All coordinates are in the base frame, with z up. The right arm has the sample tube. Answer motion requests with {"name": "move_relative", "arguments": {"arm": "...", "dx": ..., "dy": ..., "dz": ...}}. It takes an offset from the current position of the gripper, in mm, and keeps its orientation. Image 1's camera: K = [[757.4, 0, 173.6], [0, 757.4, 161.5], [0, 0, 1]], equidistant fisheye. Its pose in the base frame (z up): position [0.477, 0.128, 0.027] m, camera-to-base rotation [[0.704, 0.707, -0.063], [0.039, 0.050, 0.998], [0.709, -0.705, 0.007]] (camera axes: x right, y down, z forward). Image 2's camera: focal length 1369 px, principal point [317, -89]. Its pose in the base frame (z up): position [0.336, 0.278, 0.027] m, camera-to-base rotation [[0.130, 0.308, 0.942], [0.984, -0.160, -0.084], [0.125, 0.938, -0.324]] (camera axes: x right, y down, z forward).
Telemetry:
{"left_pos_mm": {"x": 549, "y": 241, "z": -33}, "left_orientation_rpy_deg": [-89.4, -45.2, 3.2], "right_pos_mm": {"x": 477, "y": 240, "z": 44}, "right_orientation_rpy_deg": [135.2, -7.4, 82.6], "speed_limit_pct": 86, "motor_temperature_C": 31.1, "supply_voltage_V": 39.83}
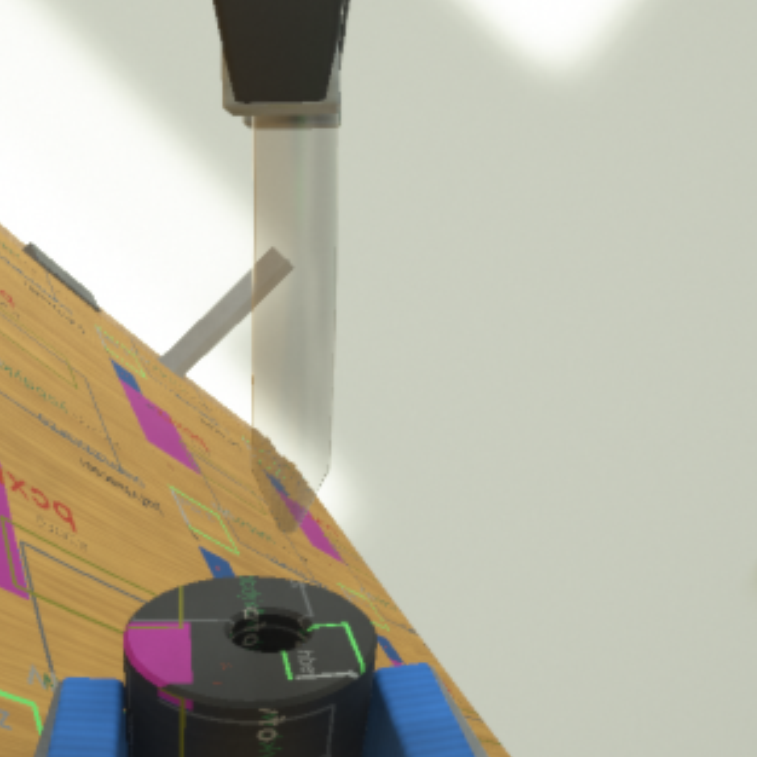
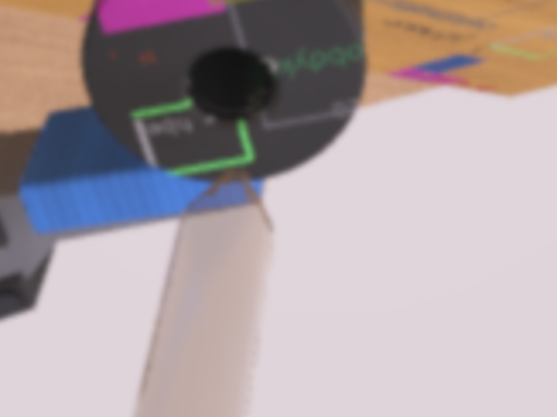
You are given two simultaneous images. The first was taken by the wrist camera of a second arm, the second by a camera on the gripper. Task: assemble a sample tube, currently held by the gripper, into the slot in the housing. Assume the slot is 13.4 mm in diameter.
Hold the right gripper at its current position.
{"name": "move_relative", "arguments": {"arm": "right", "dx": 0, "dy": 0, "dz": 0}}
